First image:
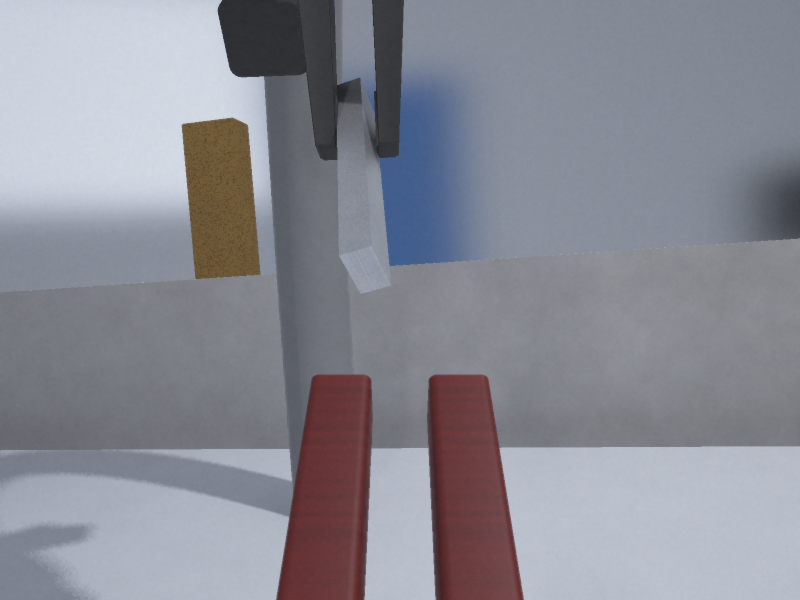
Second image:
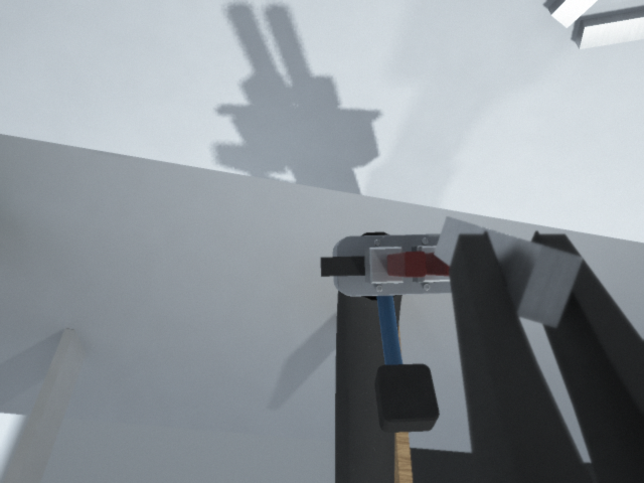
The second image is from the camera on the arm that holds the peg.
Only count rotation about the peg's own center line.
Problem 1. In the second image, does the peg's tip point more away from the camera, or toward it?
away
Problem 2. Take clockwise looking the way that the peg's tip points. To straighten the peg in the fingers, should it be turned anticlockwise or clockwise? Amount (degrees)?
anticlockwise, 16.5°
